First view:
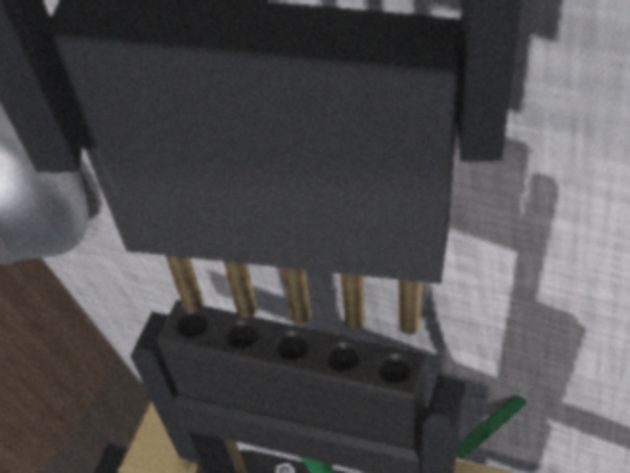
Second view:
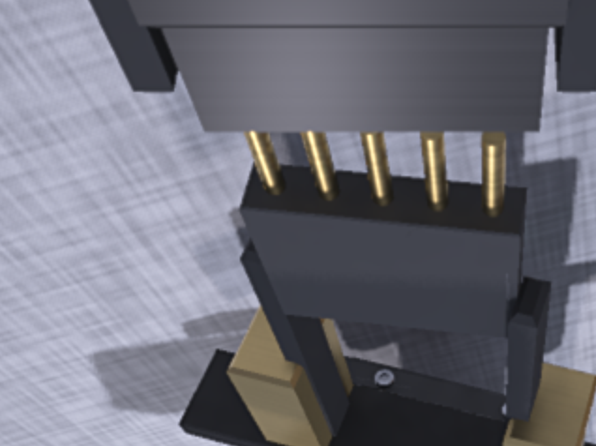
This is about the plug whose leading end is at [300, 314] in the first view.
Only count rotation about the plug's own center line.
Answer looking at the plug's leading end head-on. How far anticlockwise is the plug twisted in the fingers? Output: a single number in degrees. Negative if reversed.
9
